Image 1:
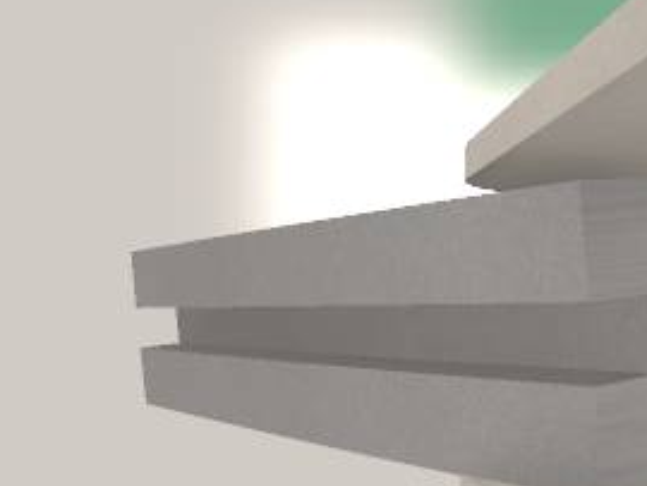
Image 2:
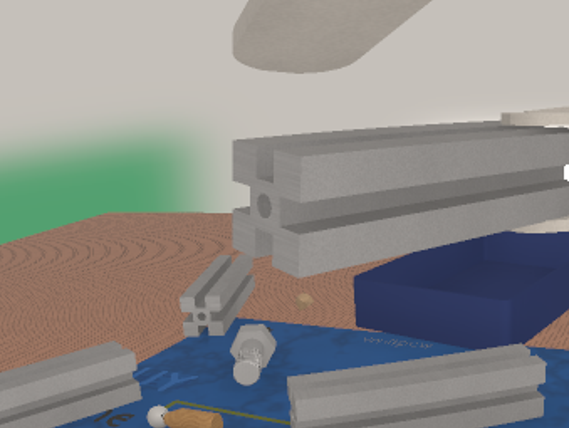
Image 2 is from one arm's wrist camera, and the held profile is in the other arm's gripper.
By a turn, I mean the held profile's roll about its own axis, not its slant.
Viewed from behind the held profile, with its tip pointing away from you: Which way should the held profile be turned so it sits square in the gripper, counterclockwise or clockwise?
clockwise
